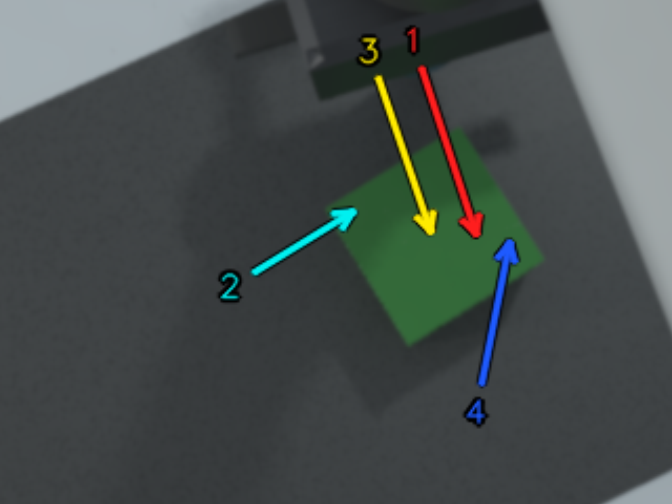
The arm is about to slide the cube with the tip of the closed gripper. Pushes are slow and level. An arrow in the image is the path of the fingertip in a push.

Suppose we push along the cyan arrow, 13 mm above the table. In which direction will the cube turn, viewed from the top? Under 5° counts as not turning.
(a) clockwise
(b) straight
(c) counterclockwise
a
